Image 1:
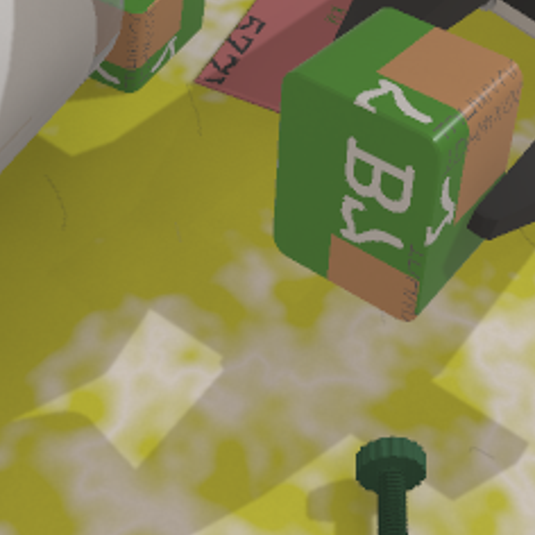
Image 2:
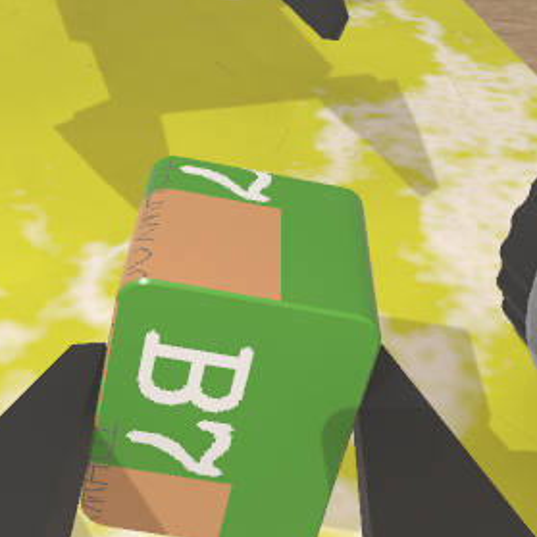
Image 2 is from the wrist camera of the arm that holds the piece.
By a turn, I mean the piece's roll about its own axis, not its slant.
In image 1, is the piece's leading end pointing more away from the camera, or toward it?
Toward
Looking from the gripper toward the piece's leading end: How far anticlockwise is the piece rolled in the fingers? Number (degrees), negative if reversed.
-12
